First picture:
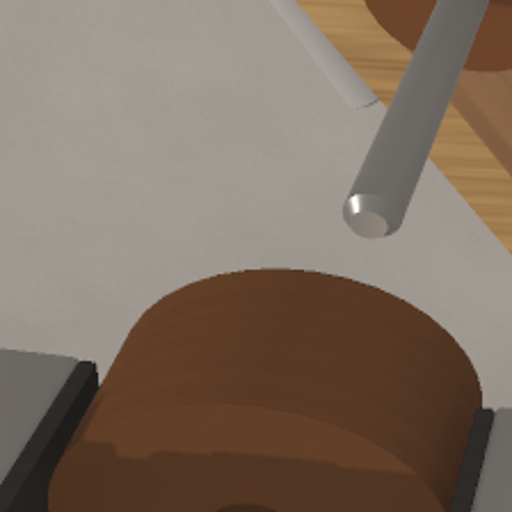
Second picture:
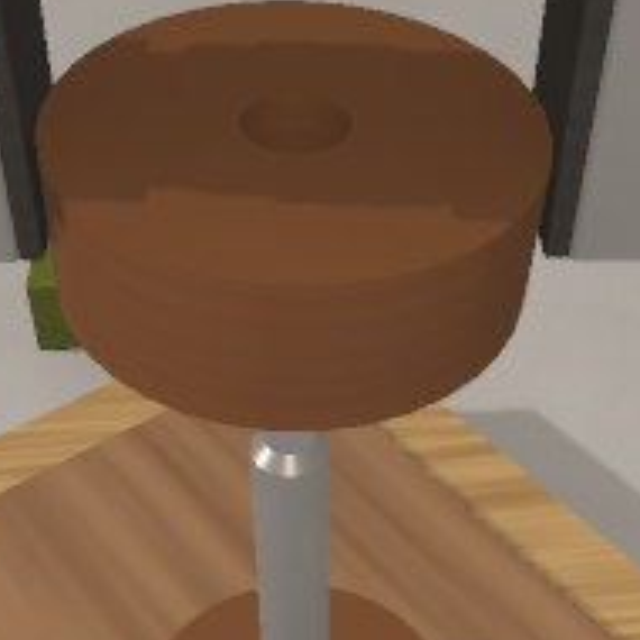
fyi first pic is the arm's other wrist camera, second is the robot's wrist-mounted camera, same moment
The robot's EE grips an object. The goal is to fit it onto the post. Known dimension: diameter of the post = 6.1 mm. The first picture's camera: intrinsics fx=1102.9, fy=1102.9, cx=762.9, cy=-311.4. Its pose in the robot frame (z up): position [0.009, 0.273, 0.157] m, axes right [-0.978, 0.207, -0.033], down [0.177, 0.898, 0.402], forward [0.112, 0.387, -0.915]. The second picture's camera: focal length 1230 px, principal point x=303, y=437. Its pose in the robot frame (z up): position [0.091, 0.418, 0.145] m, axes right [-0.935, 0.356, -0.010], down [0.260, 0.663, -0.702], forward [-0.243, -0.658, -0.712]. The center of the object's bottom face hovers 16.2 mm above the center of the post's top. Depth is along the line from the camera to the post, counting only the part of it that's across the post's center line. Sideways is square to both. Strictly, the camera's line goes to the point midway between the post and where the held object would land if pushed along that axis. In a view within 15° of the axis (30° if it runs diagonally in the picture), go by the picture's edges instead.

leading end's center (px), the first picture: x=305, y=387
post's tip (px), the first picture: x=368, y=225
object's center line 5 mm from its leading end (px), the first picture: x=283, y=447
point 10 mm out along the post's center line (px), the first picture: x=329, y=317
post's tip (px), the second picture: x=289, y=437
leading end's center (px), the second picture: x=291, y=269
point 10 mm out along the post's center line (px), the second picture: x=286, y=336
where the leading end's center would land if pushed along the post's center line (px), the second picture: x=295, y=440
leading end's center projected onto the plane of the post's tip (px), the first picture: x=372, y=228

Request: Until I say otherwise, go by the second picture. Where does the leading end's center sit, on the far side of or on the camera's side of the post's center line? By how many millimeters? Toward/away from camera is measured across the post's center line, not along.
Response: 0 mm

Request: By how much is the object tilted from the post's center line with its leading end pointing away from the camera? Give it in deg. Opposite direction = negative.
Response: 1

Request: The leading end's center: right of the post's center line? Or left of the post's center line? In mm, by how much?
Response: 0 mm

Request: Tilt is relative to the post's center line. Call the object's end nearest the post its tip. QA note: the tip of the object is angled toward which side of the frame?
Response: Left

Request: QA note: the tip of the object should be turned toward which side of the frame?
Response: Right

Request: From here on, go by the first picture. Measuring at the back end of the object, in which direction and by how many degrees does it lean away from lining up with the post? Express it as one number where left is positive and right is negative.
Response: -2°

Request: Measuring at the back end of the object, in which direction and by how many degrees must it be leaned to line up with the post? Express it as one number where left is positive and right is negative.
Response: +2°
